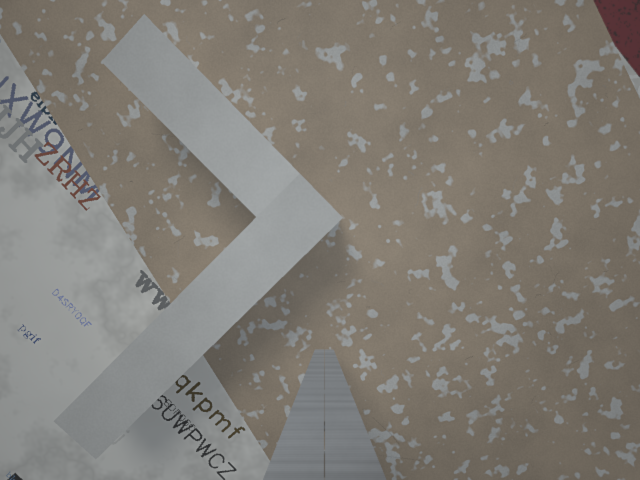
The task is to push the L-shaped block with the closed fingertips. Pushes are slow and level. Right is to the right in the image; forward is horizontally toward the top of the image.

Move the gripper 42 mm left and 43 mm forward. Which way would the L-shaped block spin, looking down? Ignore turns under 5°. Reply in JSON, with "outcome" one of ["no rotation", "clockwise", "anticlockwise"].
{"outcome": "no rotation"}
